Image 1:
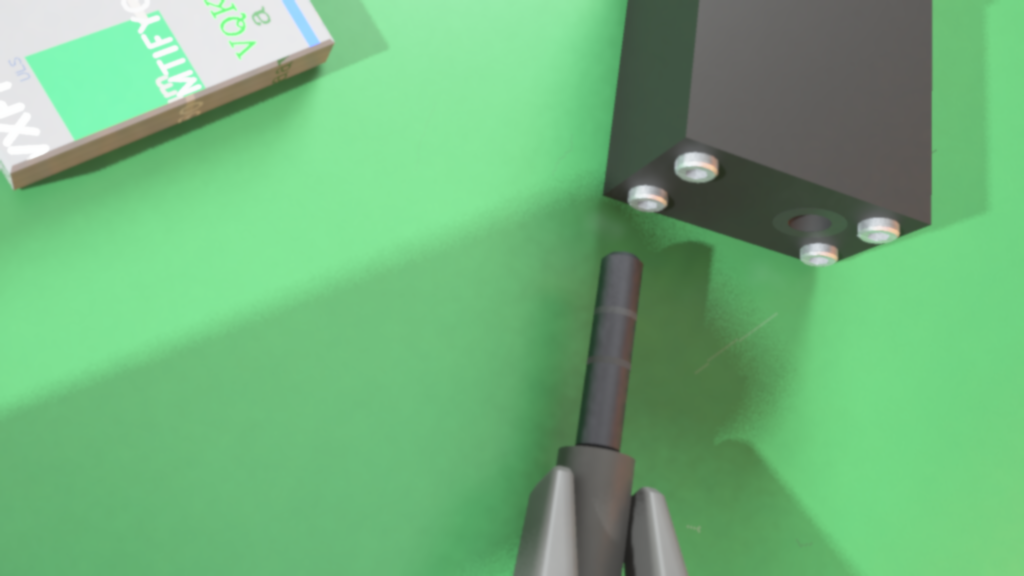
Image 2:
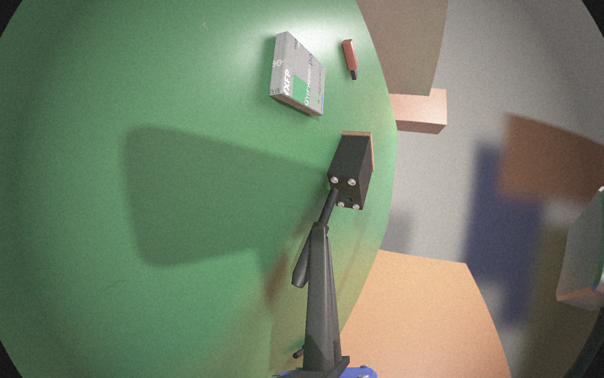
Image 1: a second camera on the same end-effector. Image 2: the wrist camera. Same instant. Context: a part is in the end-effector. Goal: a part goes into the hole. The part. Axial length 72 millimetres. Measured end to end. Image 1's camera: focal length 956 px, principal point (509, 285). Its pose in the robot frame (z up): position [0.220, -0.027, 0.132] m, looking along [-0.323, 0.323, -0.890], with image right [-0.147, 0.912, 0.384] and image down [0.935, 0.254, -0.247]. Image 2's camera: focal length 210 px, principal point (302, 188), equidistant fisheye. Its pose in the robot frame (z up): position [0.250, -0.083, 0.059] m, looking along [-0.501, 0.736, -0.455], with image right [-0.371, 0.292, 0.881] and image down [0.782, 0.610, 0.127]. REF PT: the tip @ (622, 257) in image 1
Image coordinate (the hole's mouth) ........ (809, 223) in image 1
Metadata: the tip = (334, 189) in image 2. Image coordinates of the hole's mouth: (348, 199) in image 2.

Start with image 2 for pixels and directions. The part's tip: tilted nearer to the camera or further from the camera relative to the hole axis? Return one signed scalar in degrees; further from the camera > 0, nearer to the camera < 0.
1
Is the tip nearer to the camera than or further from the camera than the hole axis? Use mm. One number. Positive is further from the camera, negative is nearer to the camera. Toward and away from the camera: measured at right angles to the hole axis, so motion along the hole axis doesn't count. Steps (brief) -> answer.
Image 2: tip at (334, 189), hole at (348, 199)
Image 1: tip at (622, 257), hole at (809, 223)
Let g be the gap along the axis, d the offset away from image 2's camera, and s the offset to the right in image 2
s ≈ -12.5 mm
In image 2 it looks -3.6 mm out along the axis: 0.85 g + 0.53 d + 0.02 s = -3.6
In image 1 it looks -26.4 mm across the axis (right is positive): 0.54 d + 0.84 s = -26.4
Solving: g = 14.4 mm, d = -29.4 mm
Answer: -29.4
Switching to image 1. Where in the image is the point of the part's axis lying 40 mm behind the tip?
(586, 528)
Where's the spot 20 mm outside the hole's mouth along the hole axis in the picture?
(803, 339)
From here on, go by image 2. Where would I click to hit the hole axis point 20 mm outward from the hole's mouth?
(341, 219)
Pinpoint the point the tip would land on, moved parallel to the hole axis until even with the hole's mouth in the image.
(340, 174)
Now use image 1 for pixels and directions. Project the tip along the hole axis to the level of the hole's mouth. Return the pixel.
(633, 170)
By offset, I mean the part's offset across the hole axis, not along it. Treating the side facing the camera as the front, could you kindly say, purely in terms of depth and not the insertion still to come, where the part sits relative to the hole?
In front of it
